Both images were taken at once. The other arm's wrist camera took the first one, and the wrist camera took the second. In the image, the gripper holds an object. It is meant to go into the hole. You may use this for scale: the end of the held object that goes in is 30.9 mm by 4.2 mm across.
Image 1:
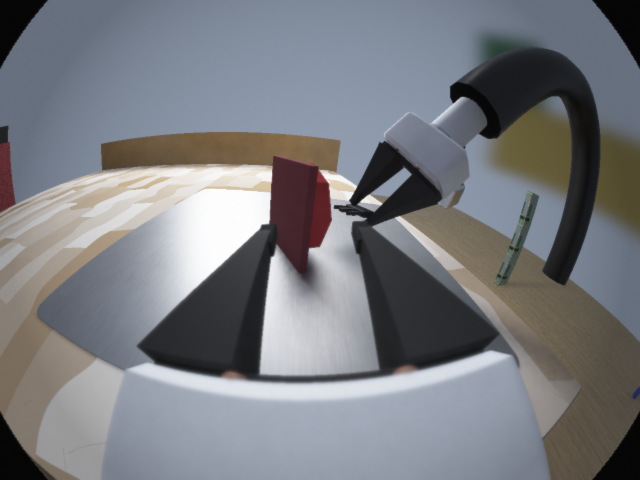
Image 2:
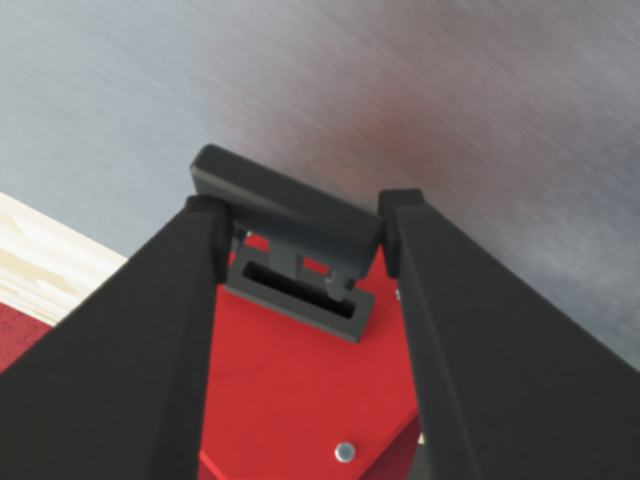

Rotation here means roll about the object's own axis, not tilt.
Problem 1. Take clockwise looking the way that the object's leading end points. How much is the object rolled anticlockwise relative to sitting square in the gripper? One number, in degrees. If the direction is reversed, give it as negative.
-27
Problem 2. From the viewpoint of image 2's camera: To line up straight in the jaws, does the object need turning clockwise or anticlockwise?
Anticlockwise
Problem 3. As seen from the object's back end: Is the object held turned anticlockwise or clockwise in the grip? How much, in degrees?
Clockwise, 27 degrees
